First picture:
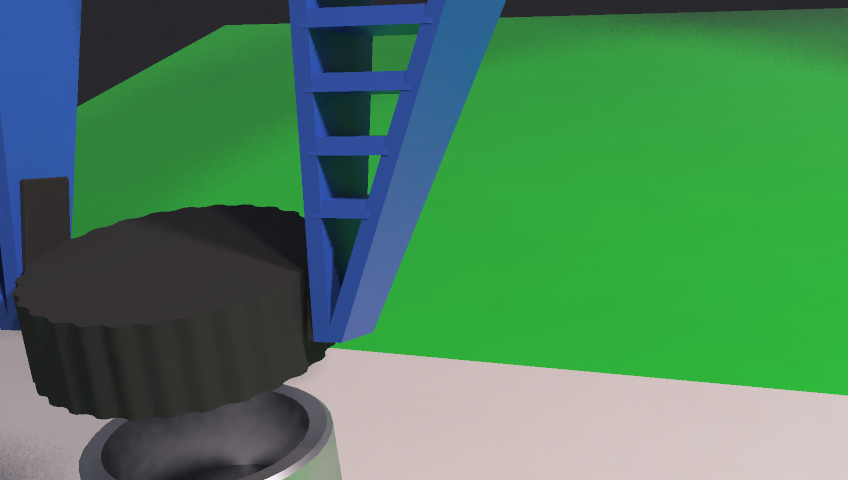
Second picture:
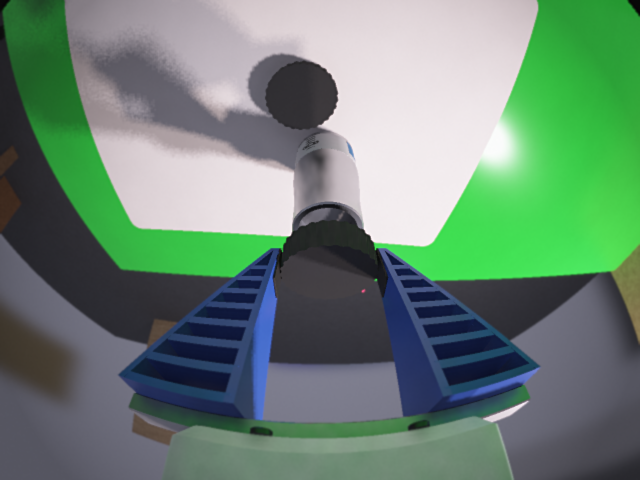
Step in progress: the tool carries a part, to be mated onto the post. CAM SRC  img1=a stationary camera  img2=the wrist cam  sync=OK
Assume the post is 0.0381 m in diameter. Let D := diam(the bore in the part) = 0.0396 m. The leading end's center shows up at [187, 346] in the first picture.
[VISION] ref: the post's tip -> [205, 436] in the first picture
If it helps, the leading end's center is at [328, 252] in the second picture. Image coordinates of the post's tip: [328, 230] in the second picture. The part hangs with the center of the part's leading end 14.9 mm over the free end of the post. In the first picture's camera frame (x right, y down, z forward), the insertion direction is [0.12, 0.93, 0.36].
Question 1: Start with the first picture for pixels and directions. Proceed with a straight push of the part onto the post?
Yes. It's lined up and straight, so slide it straight on.
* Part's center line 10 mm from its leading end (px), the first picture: [175, 284]
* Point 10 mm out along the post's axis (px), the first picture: [194, 376]
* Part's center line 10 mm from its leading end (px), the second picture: [329, 269]
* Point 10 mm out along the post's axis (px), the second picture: [328, 245]
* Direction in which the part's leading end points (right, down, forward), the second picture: [0.00, -0.78, 0.63]
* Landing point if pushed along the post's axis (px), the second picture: [327, 230]
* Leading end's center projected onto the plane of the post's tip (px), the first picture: [205, 436]
